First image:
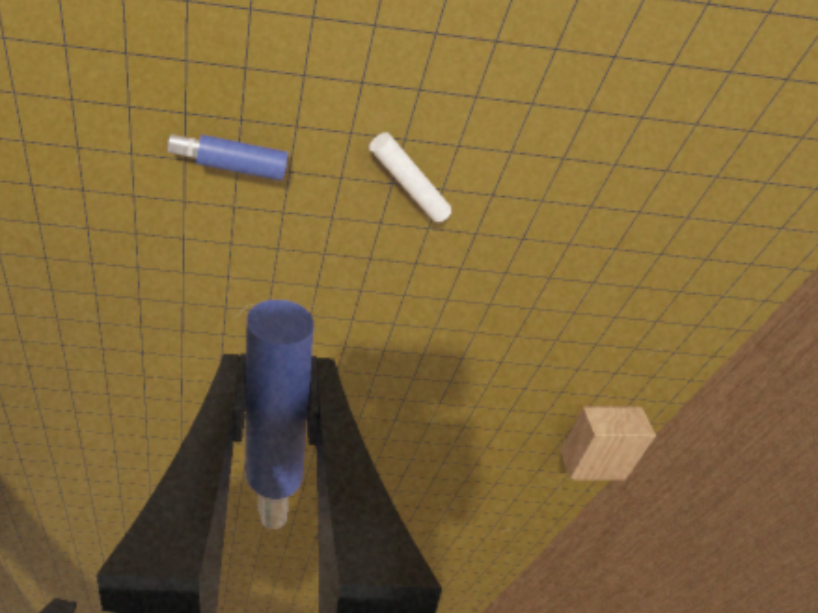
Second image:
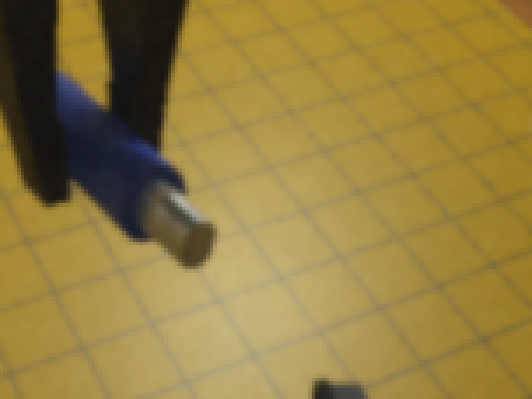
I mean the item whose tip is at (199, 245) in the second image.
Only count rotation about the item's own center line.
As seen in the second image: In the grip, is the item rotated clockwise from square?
Yes

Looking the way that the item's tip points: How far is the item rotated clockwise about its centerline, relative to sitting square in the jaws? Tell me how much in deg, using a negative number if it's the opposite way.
-16

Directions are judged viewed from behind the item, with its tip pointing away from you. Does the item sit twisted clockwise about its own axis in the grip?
No
